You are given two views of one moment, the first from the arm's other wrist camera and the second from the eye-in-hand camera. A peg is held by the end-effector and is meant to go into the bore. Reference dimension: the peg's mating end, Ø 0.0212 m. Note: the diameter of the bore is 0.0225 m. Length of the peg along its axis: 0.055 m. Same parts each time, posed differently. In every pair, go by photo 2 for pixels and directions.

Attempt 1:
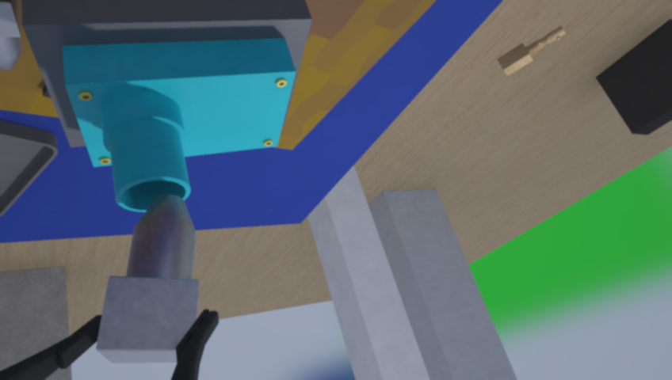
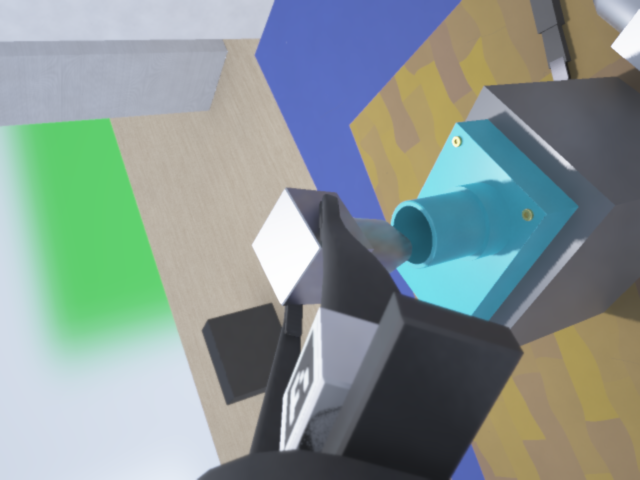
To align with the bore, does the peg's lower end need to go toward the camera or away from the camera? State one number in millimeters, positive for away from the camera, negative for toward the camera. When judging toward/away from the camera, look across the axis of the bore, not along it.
-3
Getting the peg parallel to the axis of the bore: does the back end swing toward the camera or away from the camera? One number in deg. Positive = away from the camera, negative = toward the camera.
10

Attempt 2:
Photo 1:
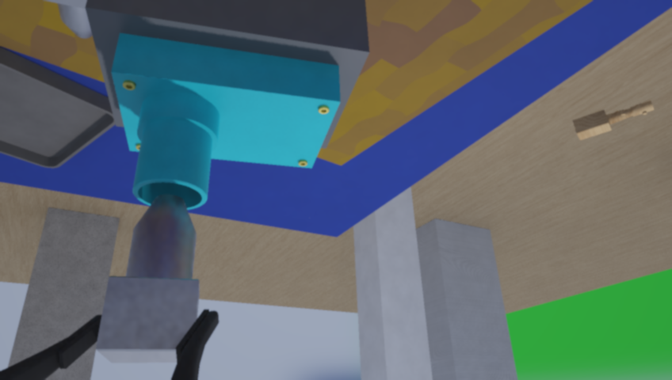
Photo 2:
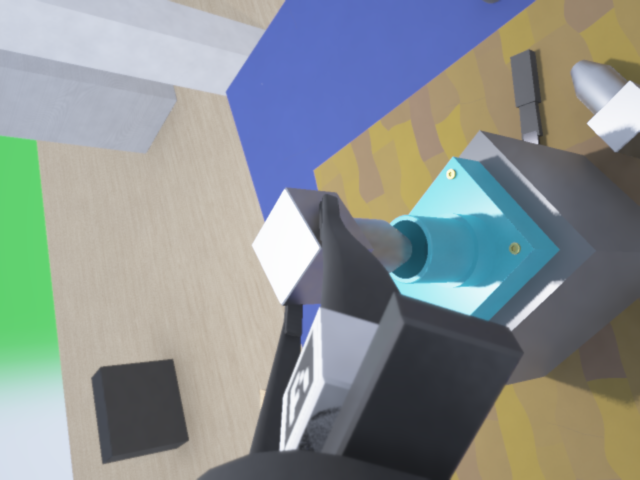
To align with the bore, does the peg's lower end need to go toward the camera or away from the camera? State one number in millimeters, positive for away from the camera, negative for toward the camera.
0
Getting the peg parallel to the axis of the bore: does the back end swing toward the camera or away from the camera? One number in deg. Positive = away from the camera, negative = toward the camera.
0

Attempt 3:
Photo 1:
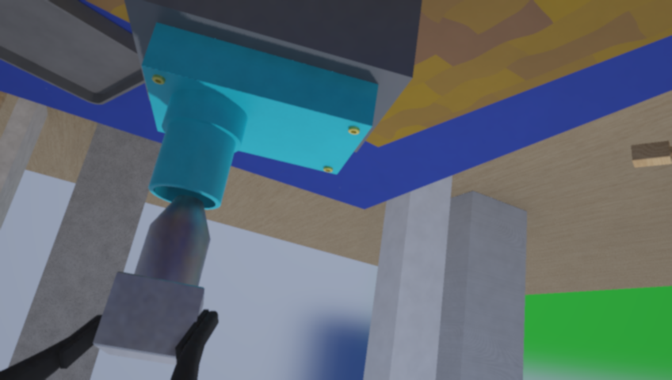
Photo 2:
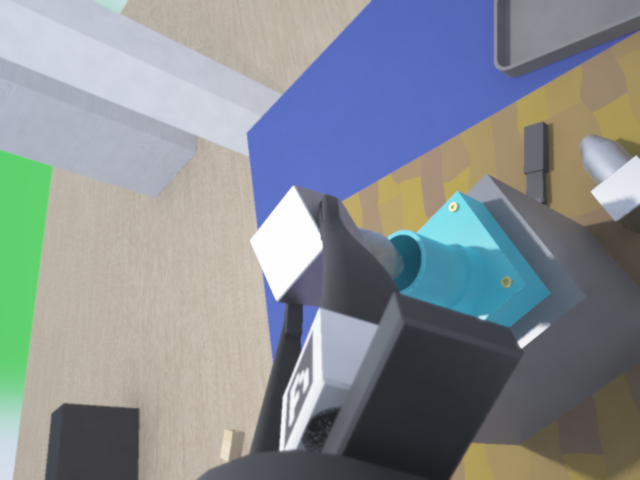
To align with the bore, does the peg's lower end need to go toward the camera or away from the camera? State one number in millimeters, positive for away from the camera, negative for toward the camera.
-1
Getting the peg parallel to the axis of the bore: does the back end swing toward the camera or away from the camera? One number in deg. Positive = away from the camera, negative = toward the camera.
5

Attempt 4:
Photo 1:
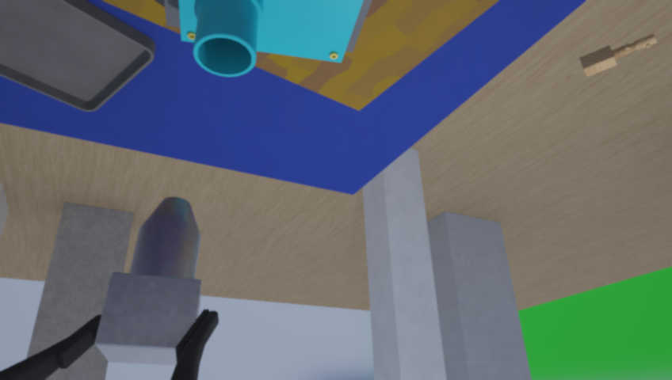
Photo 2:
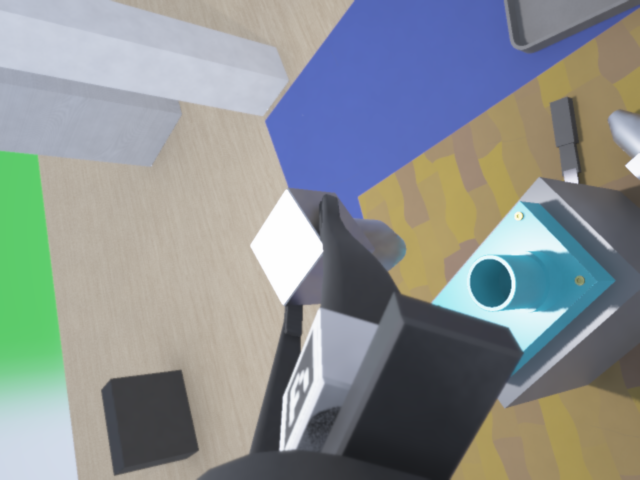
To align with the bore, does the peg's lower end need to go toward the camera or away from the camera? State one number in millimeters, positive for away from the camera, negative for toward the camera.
4
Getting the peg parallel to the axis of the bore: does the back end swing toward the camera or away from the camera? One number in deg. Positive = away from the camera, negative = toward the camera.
4

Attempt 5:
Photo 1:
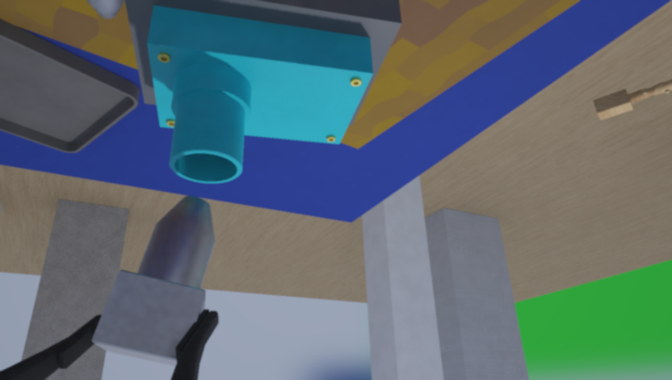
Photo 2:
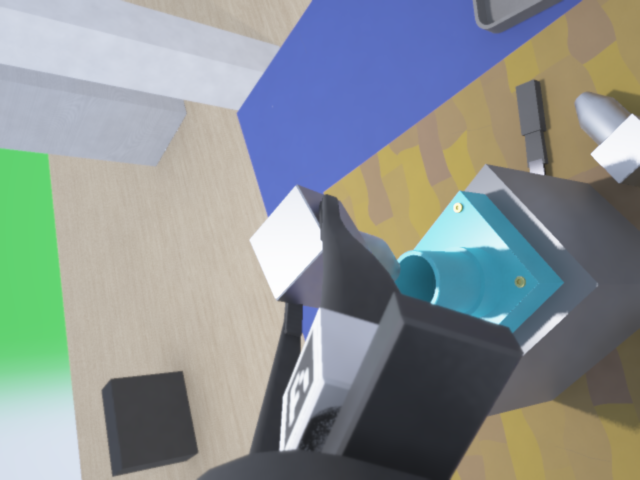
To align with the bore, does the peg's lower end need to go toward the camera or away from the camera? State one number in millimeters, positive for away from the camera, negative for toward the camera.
-1
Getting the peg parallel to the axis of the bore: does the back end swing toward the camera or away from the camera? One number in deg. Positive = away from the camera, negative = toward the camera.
8
